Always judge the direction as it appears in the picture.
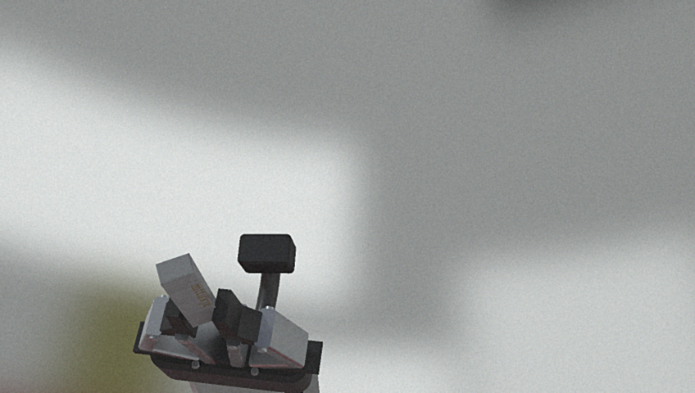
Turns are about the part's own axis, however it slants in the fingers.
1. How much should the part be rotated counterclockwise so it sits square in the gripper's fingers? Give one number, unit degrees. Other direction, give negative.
-27
